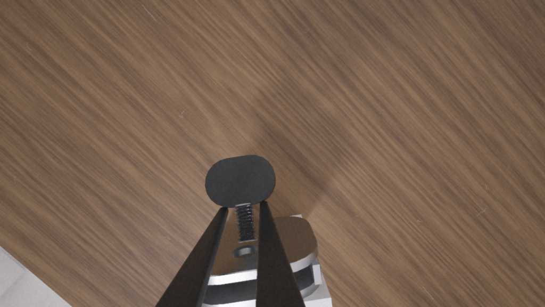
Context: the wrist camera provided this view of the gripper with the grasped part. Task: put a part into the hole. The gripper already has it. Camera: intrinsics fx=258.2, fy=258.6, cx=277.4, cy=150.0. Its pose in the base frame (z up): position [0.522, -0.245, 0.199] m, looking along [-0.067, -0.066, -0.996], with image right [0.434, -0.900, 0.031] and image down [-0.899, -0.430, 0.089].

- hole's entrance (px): [244, 251]
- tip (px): [247, 241]
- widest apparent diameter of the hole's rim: 23 px
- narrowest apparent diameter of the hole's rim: 10 px
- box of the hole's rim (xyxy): [233, 245, 255, 257]
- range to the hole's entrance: 13.0 cm
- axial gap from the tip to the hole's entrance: 2.7 mm
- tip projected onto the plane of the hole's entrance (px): [248, 246]
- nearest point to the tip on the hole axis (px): [243, 245]

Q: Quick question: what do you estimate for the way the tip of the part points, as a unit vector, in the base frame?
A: [-0.77, -0.52, 0.36]

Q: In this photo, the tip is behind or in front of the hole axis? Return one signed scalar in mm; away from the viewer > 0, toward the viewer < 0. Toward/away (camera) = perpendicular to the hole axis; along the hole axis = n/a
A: 3.6

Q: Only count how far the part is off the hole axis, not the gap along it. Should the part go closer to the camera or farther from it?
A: Closer

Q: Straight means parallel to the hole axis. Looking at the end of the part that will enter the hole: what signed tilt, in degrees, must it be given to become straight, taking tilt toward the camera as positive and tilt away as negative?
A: -21°

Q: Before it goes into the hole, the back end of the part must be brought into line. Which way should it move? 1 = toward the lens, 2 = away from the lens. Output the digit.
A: 1

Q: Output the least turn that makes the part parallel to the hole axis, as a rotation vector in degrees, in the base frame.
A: [12, -18, 0]

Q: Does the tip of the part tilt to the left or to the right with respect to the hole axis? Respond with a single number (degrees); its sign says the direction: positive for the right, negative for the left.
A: -3

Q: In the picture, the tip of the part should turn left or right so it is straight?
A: right
